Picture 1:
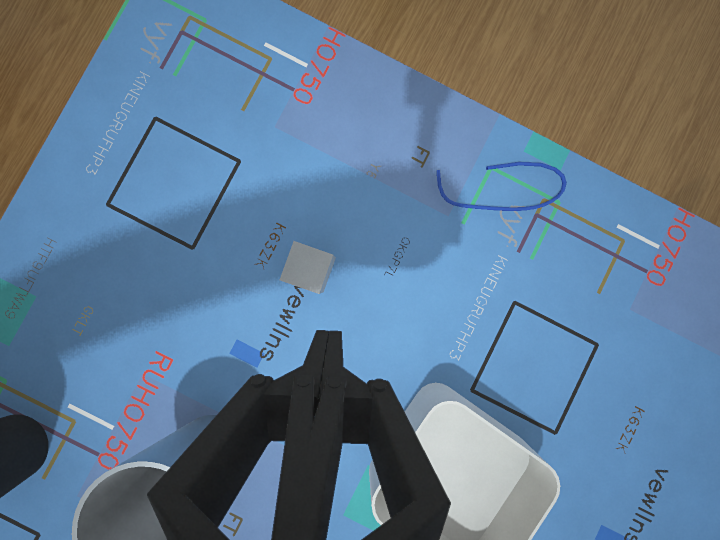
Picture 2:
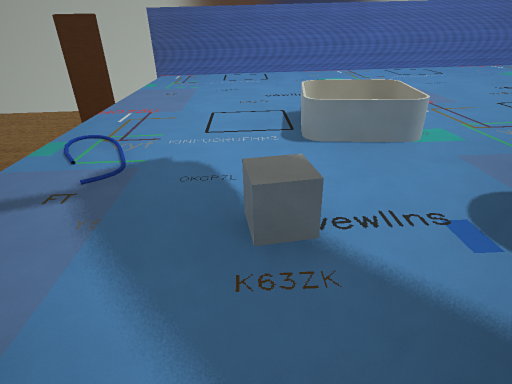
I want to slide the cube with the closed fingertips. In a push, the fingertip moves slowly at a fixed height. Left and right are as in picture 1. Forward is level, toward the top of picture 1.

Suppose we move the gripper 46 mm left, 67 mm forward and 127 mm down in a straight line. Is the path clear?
No.
